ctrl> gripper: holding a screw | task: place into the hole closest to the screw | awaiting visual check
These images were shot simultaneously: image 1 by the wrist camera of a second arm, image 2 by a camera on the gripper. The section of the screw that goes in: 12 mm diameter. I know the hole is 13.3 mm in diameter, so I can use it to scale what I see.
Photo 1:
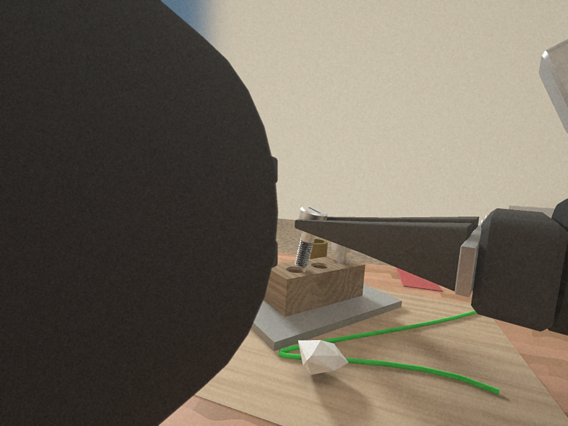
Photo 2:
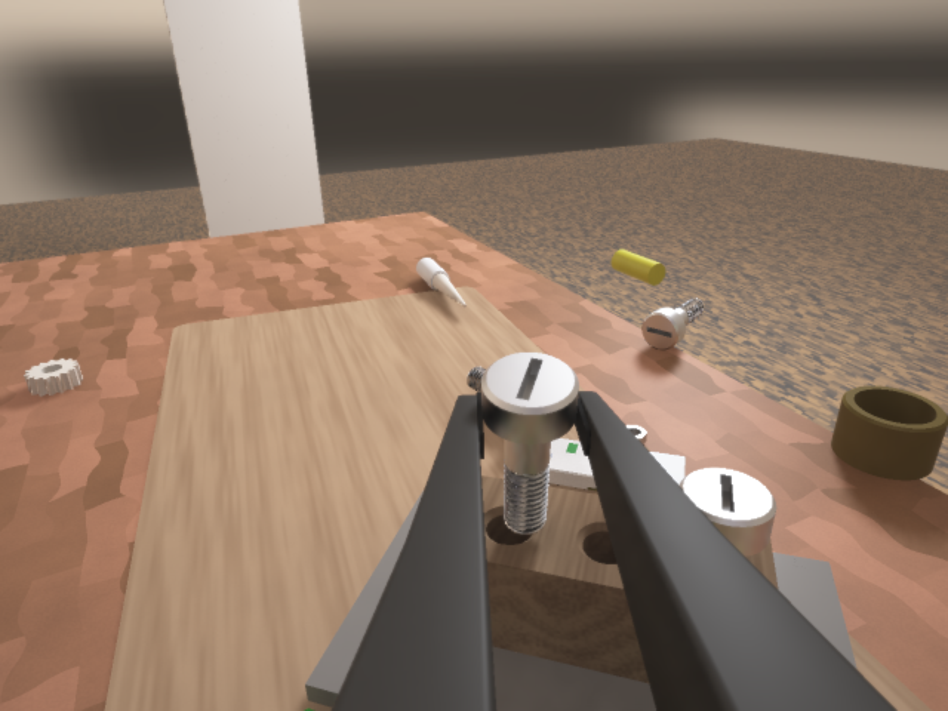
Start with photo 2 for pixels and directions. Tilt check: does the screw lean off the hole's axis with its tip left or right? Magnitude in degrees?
Left, 1 degree
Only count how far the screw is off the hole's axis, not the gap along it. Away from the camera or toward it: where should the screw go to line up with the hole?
Away from it
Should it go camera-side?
No.
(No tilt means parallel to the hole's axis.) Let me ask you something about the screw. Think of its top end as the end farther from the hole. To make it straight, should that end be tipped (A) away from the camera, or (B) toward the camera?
A
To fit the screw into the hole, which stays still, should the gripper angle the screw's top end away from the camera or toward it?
Angle the top end 11 degrees away from the camera.
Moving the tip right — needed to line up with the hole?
No
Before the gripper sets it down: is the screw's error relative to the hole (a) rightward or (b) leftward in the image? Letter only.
a
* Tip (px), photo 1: [301, 265]
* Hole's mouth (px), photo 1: [296, 269]
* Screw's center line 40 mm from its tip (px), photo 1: [311, 221]
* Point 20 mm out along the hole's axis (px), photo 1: [297, 246]
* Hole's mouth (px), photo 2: [509, 524]
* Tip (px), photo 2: [524, 518]
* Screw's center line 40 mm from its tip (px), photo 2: [528, 410]
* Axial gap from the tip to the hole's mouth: 3.7 mm
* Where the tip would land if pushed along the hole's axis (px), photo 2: [524, 529]
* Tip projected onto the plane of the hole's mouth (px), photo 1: [300, 269]
